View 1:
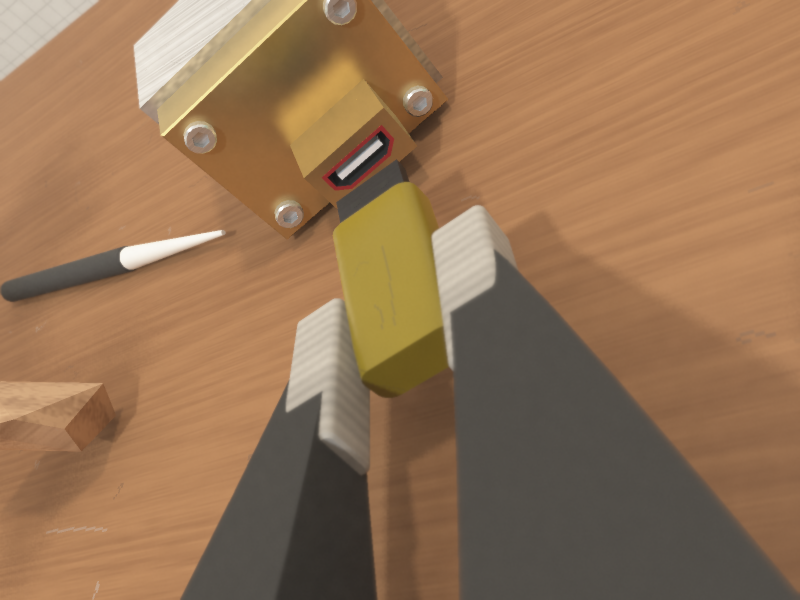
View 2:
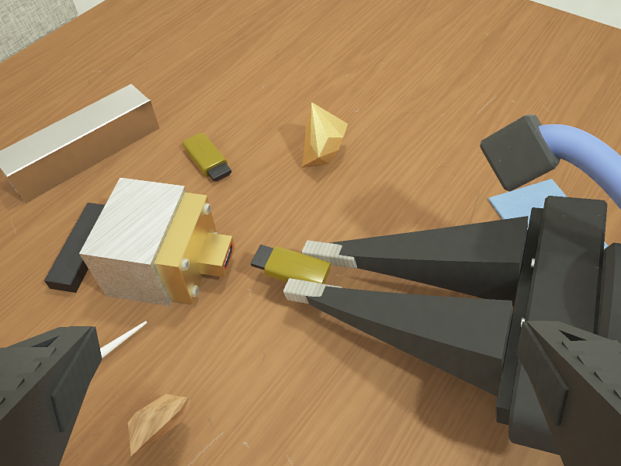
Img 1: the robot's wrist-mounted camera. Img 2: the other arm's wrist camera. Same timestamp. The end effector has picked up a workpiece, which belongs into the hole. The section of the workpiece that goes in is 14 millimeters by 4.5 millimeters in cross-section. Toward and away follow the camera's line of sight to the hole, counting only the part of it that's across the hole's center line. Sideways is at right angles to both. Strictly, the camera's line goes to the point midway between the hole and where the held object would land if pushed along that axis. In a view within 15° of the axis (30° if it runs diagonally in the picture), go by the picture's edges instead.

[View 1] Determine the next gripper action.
Tilt the workpiece's back end 9° to the right and 3° nearer to the camera, pivoting on its tip. Shift the workpiece 4 mm further from the camera. Then slide it straight in.

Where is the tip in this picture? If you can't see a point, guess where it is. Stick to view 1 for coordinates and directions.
[373, 187]

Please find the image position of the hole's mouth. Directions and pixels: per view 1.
[361, 161]

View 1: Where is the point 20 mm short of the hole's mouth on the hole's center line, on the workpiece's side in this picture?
[389, 211]

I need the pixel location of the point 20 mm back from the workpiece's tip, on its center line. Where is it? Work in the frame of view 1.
[391, 259]

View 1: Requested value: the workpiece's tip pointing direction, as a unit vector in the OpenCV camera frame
[-0.18, -0.70, 0.69]

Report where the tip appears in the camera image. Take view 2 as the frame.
[255, 255]

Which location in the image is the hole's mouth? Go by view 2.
[228, 256]

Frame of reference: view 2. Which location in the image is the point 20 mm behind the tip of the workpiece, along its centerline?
[288, 265]

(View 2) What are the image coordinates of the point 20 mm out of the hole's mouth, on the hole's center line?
[261, 261]

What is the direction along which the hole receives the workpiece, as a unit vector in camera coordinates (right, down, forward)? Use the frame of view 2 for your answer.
[-0.98, -0.14, 0.14]

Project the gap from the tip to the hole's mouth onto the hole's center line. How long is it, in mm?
17 mm

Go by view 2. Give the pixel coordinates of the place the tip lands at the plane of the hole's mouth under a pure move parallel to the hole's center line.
[227, 251]

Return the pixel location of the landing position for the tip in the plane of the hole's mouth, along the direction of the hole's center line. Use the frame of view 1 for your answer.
[350, 147]
